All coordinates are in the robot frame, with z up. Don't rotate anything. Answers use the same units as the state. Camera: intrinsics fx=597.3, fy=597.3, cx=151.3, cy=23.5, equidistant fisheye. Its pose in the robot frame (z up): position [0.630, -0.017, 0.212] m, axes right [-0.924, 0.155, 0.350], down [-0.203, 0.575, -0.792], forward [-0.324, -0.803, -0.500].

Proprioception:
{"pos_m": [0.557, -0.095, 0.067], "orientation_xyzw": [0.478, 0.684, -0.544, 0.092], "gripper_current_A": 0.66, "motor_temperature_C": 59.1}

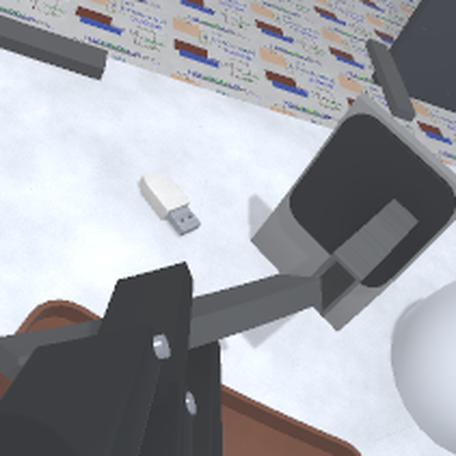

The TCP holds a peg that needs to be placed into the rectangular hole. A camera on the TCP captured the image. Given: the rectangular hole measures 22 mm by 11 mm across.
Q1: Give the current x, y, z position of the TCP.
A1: [0.557, -0.095, 0.067]

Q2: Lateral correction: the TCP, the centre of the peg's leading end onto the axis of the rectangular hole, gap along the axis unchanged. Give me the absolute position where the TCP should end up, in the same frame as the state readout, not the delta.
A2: [0.554, -0.090, 0.067]
